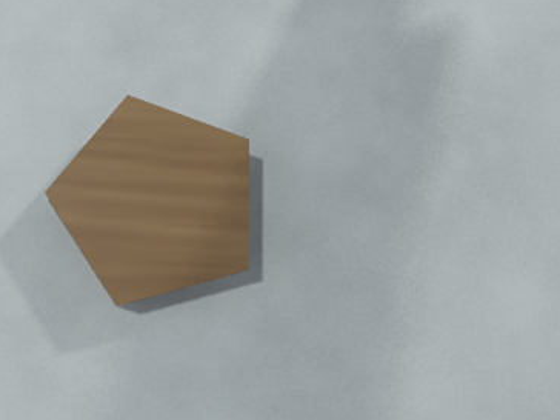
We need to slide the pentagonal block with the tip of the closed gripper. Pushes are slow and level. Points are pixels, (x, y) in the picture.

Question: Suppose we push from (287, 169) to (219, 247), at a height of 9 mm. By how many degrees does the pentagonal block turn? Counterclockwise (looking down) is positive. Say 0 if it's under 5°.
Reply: -26
